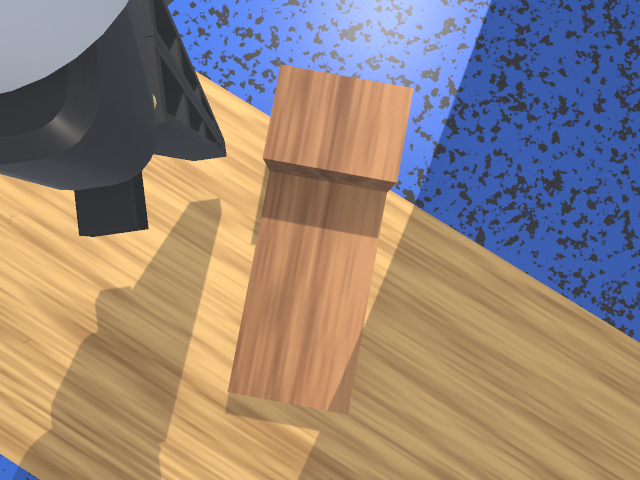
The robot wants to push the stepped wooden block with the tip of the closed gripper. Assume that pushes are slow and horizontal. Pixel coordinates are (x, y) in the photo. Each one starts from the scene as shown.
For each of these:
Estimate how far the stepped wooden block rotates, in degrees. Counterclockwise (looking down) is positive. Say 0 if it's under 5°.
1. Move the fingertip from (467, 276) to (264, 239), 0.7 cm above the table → -44
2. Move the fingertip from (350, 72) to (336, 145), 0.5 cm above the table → 0
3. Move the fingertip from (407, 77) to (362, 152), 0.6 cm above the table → 0
